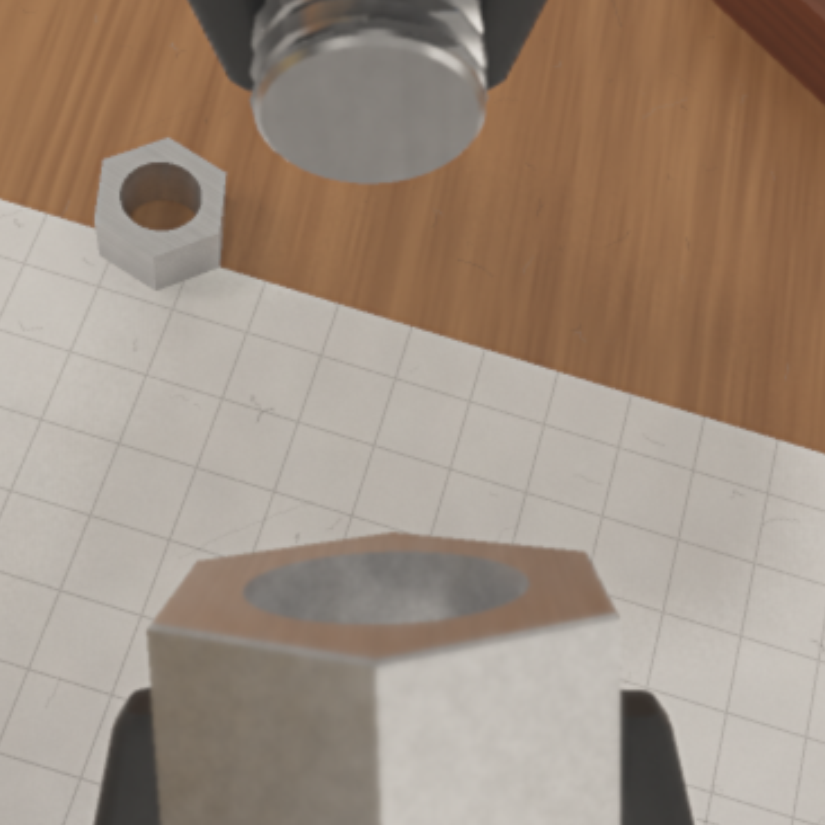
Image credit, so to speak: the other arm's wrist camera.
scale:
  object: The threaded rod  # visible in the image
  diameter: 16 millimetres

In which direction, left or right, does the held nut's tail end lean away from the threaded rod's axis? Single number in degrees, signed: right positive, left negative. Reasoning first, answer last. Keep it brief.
Leading end at (385, 584)
10 mm back along its center line: (391, 743)
If it were straight, that would be at (387, 752)
The difference has a component of 4.8 px right
At about 16.98 px/mm, that's 4.8 / 16.98 = 0.3 mm
Its tail end leans asin(0.3 / 10) = 2° that way, so its leading end points left
So: 2

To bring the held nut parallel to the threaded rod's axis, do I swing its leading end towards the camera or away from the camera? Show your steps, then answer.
If it were straight, the held nut would be seen about 73° from end-on
It's seen about 105° from end-on
Its tail end leans 105 - 73 = 32° away from the camera, so its leading end points towards the camera
So: away

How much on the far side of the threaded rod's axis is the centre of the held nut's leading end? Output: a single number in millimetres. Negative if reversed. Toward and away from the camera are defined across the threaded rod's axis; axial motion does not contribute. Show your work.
Leading end at (385, 584), threaded rod at (369, 119)
Gap along the axis ≈ 31.6 mm
Pushed straight on, it lands at (382, 136)
Its miss has a component of 16.6 px away from the camera
Scale that way ≈ 9.29 px/mm
Offset = 16.6 / 9.29 = 1.8 mm
So: 1.8
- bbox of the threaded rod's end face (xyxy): [260, 45, 479, 183]
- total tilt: 32°
